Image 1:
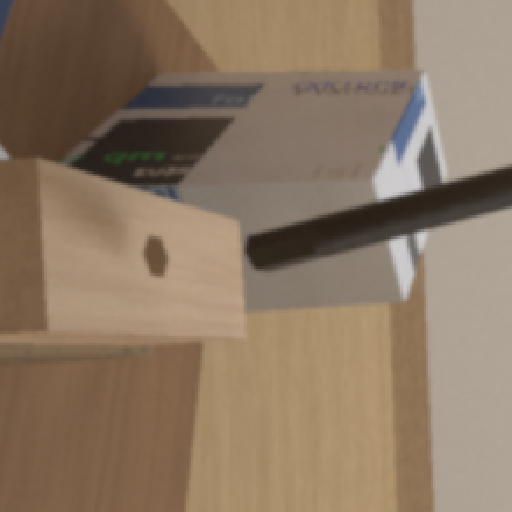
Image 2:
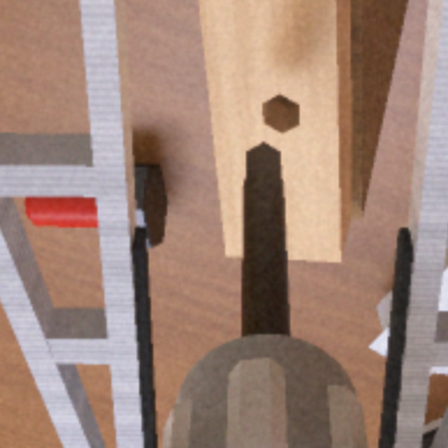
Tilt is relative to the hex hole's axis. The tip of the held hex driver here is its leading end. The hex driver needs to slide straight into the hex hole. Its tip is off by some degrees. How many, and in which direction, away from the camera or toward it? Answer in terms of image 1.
9 degrees, away from the camera.
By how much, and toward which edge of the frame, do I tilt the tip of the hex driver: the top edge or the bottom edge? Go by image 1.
12° toward the top edge
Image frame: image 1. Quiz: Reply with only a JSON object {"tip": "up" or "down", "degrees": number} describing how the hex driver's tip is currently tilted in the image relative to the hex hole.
{"tip": "down", "degrees": 12}
